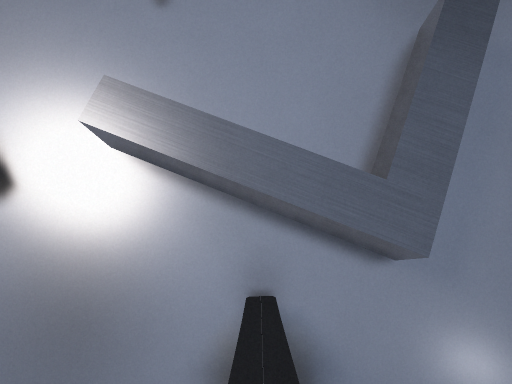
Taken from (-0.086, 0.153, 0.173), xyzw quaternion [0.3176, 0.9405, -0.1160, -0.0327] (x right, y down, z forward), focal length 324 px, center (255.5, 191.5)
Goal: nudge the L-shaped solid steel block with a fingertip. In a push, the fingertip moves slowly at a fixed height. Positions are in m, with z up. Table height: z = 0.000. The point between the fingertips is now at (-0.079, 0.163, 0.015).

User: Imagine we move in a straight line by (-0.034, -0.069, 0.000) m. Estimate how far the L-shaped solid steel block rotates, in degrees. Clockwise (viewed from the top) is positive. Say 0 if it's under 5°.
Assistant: 14

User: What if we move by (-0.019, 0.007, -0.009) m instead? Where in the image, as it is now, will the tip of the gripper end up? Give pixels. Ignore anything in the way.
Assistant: (300, 284)

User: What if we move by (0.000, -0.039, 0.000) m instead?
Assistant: (212, 232)

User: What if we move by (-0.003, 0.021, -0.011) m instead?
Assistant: (291, 329)
